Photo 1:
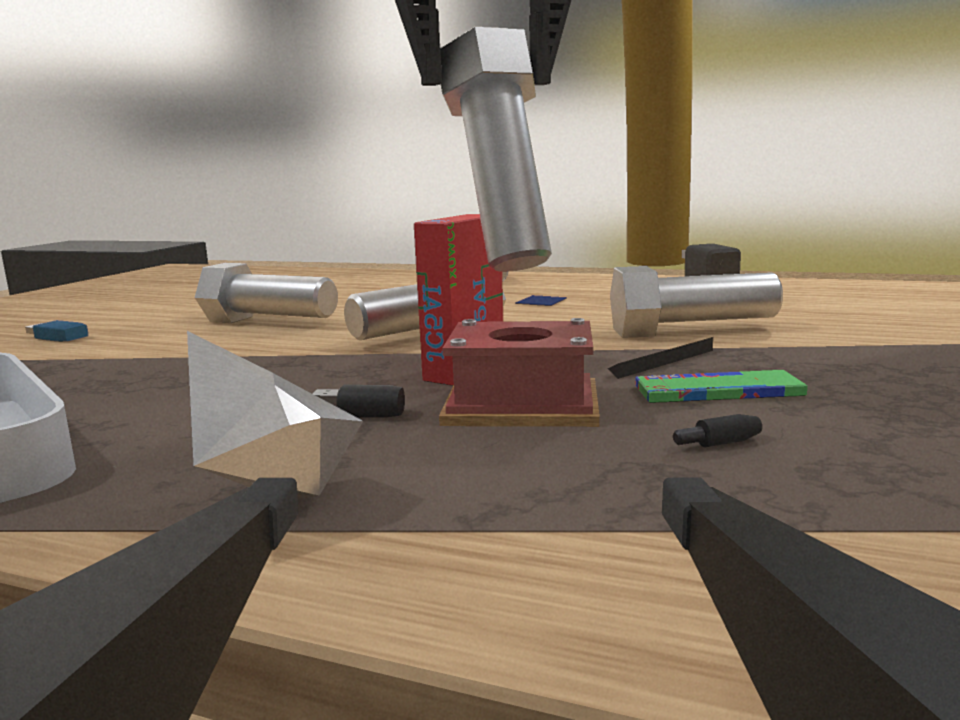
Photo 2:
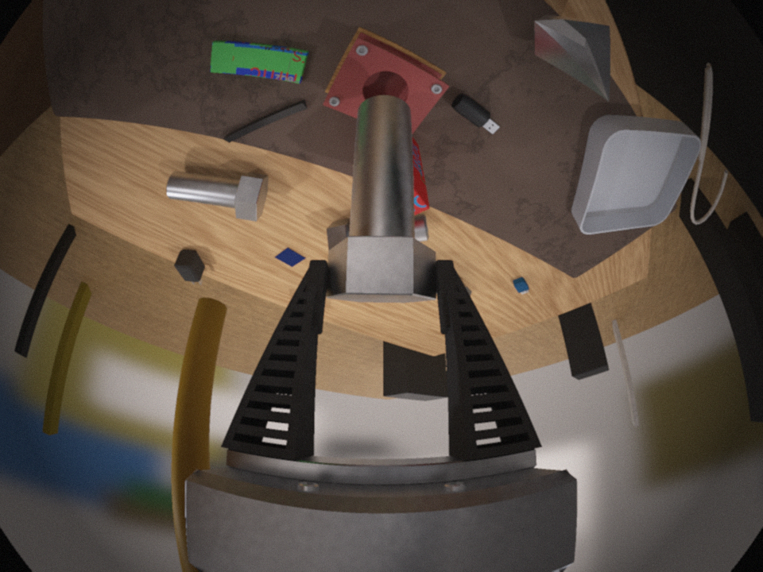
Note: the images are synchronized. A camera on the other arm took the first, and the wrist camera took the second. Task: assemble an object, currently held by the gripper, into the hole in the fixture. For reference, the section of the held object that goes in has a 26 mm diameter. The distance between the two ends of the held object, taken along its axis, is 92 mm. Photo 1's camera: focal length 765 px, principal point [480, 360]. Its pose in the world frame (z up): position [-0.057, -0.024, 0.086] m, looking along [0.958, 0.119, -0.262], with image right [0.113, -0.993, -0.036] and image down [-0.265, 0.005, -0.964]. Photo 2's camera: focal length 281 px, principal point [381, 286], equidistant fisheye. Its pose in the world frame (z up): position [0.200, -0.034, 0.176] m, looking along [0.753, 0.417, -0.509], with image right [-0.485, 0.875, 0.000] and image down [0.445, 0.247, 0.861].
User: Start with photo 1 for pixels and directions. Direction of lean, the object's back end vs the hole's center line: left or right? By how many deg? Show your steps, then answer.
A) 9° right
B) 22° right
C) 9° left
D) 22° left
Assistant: Leading end at [521, 263]
50 mm back along its center line: [499, 146]
If it were straight, that would be at [518, 135]
The difference has a component of 19.1 px left
At about 2.51 px/mm, that's 19.1 / 2.51 = 7.6 mm
Its back end leans asin(7.6 / 50) = 9° that way, so its leading end points right
Final answer: C

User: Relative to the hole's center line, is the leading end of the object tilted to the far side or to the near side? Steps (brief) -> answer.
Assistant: If it were straight, the object would be seen about 82° from end-on
It's seen about 103° from end-on
Its back end leans 103 - 82 = 21° to the far side, so its leading end points to the near side
Final answer: near side

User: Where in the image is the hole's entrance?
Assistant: [520, 333]

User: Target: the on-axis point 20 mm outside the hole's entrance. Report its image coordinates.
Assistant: [519, 286]

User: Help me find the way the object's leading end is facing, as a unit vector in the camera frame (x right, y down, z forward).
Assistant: [0.17, 0.98, -0.12]

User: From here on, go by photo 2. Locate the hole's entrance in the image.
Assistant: [385, 91]

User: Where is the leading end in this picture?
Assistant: [384, 110]

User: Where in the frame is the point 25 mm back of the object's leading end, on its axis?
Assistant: [383, 149]

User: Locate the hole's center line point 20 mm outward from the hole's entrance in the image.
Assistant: [386, 103]

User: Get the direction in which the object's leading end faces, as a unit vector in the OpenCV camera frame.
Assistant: [0.02, -0.99, 0.13]

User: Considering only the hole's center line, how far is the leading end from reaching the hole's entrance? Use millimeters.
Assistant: 28.9 mm

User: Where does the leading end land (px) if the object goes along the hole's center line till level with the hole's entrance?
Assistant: [383, 91]

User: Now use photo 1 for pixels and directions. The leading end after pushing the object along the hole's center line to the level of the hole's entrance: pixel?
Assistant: [522, 333]
